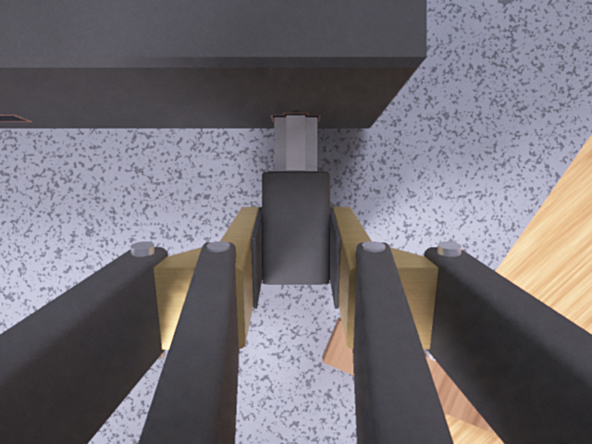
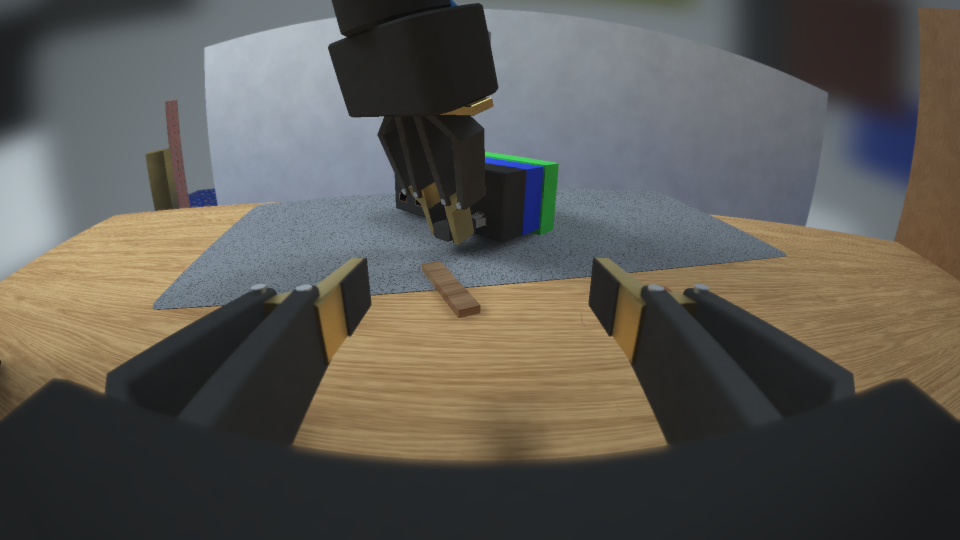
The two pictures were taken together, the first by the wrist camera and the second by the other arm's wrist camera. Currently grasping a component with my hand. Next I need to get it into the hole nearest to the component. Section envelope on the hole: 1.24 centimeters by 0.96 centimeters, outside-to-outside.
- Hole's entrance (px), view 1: (295, 118)
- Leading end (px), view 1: (295, 119)
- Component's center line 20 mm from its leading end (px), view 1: (295, 191)
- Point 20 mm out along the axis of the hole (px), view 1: (295, 190)
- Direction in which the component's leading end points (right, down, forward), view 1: [0.00, -1.00, 0.00]
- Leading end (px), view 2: (480, 219)
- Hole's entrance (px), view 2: (480, 219)
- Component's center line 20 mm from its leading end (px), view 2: (464, 224)
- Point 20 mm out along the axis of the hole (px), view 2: (464, 224)
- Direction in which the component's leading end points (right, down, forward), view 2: [0.67, -0.30, 0.68]
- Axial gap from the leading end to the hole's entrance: 0.2 mm
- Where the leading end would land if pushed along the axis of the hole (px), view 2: (480, 219)
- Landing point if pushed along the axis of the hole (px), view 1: (295, 118)
